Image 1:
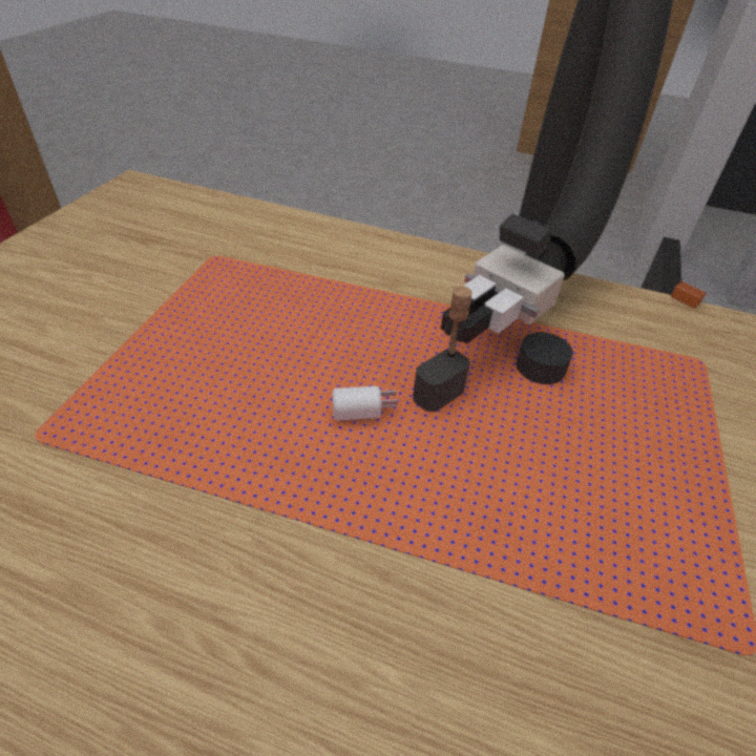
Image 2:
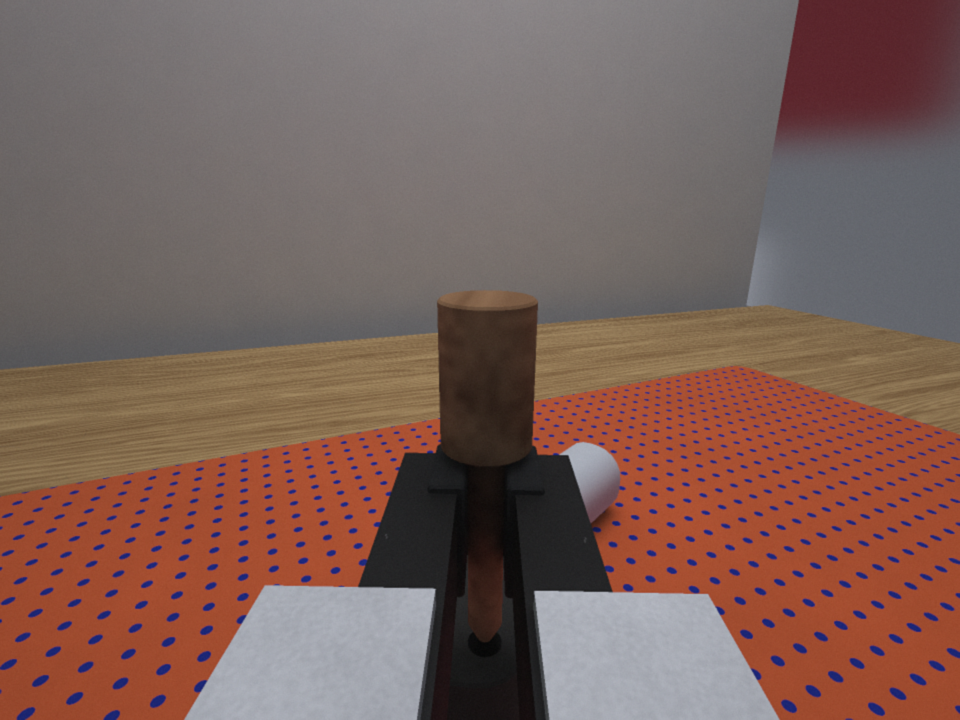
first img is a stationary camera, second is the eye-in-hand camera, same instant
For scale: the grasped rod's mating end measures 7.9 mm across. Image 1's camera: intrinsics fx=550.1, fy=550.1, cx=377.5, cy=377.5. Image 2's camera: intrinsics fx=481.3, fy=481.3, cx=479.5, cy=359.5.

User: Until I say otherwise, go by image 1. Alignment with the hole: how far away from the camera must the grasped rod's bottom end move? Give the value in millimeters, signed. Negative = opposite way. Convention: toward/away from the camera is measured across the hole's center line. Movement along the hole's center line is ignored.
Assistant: 0
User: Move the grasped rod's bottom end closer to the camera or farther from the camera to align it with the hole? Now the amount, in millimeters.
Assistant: 0 mm
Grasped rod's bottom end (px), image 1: [451, 353]
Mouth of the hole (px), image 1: [450, 354]
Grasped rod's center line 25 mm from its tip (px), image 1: [454, 335]
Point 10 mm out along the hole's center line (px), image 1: [452, 347]
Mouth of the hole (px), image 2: [484, 642]
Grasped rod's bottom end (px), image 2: [484, 636]
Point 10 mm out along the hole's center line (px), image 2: [485, 608]
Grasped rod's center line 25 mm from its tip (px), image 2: [485, 546]
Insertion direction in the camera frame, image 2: [-0.01, 0.95, 0.30]
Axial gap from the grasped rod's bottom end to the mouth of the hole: 2 mm
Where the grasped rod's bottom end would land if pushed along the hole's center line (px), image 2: [484, 642]
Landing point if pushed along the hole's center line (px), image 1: [450, 354]
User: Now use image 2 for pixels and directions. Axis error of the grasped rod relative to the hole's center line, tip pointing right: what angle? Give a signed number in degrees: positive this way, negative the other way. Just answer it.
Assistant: 0
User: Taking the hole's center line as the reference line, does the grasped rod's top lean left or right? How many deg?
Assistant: 0°
